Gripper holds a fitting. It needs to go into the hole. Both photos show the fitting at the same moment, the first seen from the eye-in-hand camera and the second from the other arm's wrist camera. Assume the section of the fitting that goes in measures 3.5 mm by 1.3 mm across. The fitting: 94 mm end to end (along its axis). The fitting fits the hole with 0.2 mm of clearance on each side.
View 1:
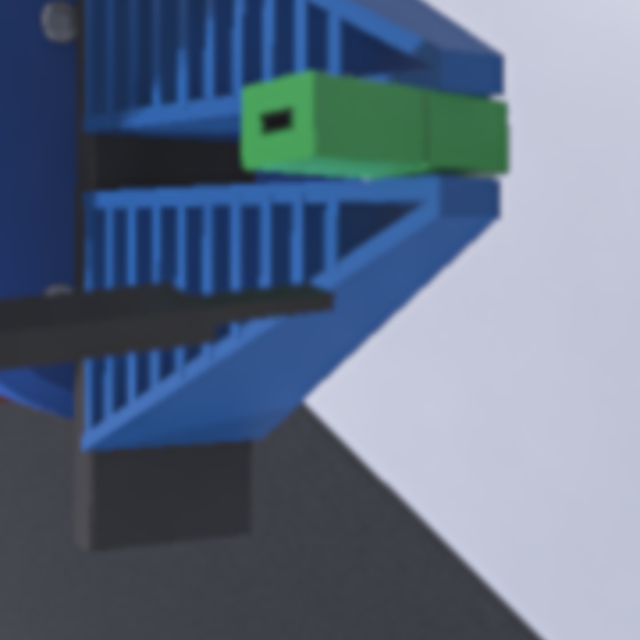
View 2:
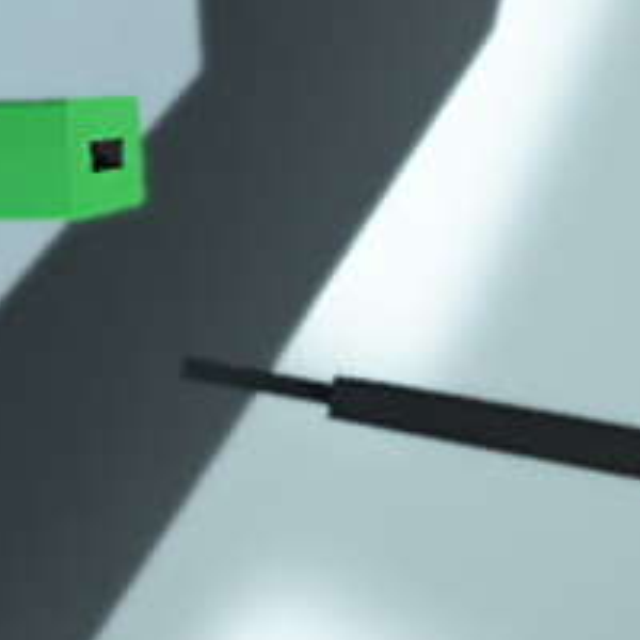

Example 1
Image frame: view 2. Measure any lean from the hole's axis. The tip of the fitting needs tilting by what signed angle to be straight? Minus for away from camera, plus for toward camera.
+8.3°
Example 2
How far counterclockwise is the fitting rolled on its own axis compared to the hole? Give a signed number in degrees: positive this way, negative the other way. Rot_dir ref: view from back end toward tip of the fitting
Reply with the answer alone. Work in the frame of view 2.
-16.8
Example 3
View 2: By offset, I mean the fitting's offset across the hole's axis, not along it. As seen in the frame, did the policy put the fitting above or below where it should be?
Below
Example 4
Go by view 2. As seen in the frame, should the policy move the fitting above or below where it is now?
Above
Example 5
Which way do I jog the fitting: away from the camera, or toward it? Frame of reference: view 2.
toward
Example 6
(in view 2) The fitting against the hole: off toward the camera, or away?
away
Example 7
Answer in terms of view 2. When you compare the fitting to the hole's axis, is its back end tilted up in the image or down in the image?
down
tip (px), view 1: [322, 295]
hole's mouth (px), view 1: [276, 121]
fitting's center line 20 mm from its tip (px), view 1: [70, 325]
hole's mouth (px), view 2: [107, 154]
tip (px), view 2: [195, 368]
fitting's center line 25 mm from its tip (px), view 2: [584, 441]
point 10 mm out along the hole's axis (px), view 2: [273, 152]
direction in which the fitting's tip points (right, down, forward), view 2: [-0.92, -0.09, 0.39]
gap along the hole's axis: 2 mm
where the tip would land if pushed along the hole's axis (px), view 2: [169, 367]
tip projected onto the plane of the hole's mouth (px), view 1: [340, 296]
